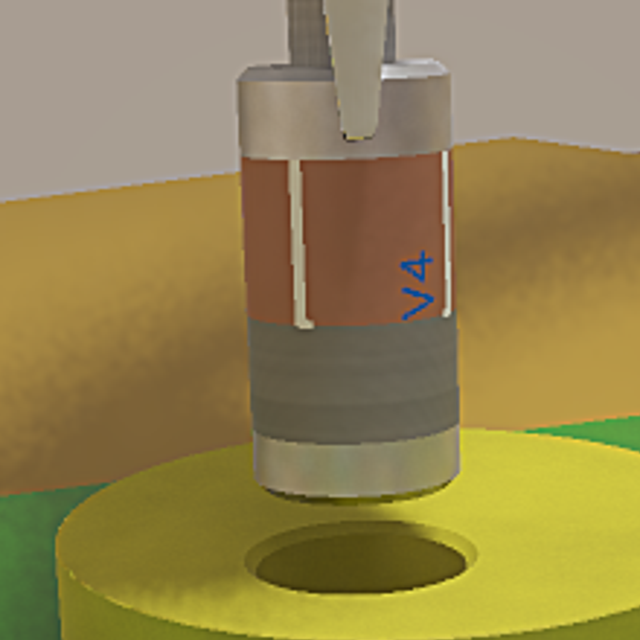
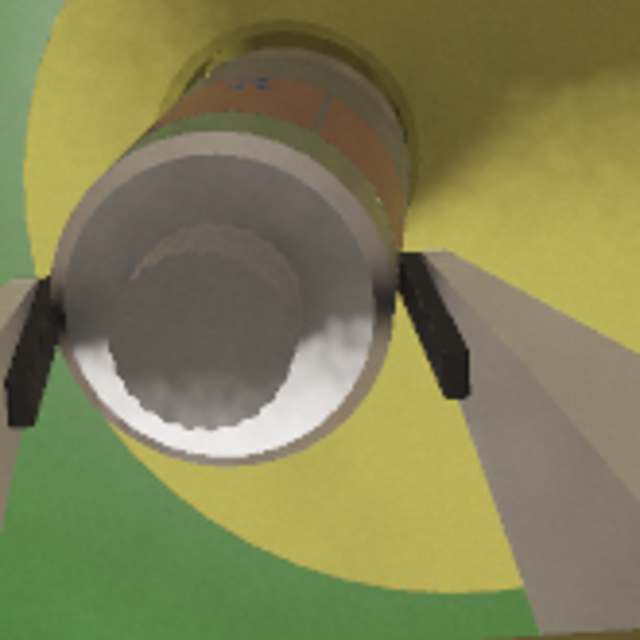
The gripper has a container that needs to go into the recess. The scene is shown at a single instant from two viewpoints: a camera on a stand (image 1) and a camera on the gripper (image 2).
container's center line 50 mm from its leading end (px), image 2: (243, 254)
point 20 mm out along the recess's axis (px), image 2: (262, 181)
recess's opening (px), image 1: (361, 555)

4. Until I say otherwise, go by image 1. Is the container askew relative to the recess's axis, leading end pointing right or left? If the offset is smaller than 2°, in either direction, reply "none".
none
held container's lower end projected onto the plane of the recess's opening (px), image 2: (297, 154)
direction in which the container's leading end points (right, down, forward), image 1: [0.03, 0.98, 0.19]

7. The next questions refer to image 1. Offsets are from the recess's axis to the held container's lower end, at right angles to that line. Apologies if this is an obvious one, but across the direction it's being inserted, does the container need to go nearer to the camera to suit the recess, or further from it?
nearer

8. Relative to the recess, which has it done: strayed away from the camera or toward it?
away
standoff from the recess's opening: 13 mm
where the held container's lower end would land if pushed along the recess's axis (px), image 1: (360, 552)
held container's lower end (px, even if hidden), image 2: (284, 170)

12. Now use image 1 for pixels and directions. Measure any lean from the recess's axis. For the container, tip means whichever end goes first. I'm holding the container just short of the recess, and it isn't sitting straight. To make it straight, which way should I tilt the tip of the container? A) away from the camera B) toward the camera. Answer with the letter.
A

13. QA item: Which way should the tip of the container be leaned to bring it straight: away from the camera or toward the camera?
The tip should be leaned 3° away from the camera.
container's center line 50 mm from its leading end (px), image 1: (347, 199)
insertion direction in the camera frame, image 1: [0.03, 0.97, 0.25]
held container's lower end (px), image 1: (357, 483)
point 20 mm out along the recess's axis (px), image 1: (357, 446)
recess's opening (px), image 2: (284, 154)
